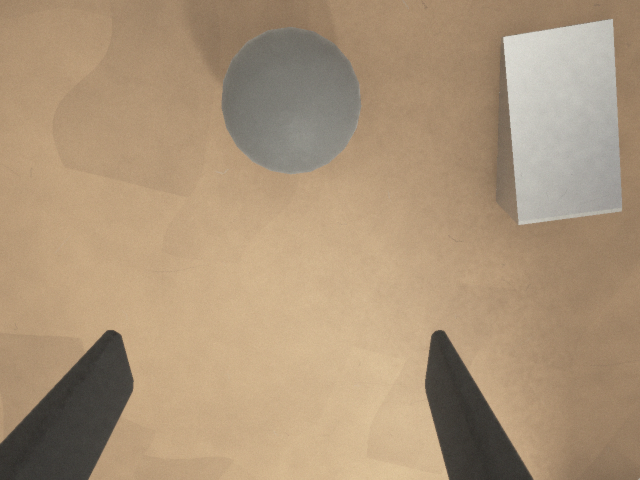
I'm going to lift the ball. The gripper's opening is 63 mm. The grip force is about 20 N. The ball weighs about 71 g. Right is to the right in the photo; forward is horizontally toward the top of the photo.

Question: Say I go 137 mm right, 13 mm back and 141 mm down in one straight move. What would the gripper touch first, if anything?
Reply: The steel wedge
